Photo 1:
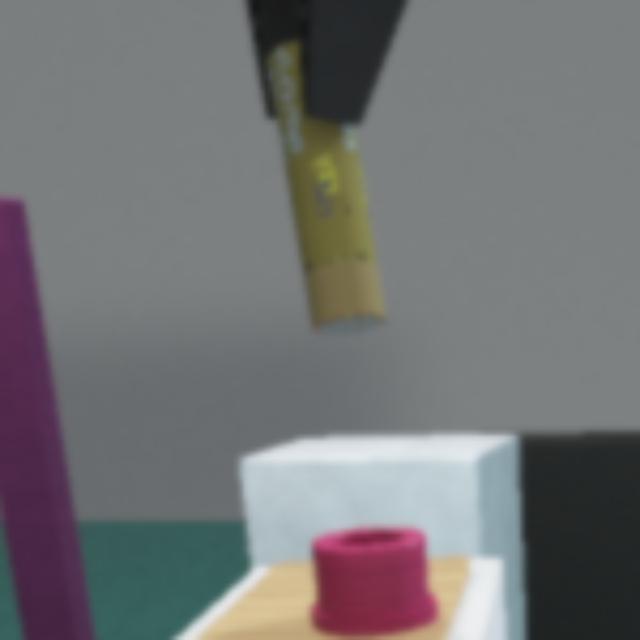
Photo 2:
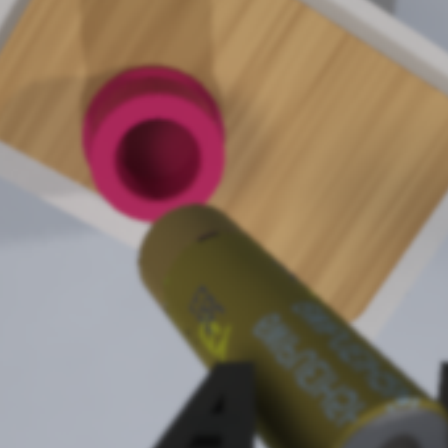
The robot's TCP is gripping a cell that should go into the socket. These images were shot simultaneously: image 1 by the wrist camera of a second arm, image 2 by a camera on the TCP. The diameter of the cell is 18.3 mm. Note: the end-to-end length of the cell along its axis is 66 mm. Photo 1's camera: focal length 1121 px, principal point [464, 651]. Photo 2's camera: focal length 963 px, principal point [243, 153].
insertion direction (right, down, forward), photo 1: [0.06, 0.95, 0.30]
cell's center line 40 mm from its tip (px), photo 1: [321, 161]
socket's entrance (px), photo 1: [368, 537]

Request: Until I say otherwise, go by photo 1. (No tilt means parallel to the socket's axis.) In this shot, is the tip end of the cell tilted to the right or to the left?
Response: It's tilted to the right.
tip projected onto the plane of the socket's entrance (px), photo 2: [169, 162]
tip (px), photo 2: [189, 254]
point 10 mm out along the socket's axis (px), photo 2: [160, 174]
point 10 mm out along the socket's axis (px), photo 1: [365, 498]
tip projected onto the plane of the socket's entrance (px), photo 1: [367, 535]

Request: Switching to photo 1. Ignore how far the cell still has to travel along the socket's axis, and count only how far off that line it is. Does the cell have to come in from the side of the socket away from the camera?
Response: Yes
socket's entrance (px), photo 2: [157, 160]
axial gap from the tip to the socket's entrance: 52.4 mm
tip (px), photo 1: [349, 326]
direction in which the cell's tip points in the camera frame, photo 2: [-0.39, -0.27, 0.88]

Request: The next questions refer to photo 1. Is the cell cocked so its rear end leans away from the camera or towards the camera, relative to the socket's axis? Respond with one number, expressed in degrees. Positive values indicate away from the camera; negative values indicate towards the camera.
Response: 14

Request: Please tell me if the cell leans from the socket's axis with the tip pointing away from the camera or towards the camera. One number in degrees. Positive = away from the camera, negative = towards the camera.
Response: -14

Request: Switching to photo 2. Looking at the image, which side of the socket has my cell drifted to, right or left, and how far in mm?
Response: Right, 2.4 mm
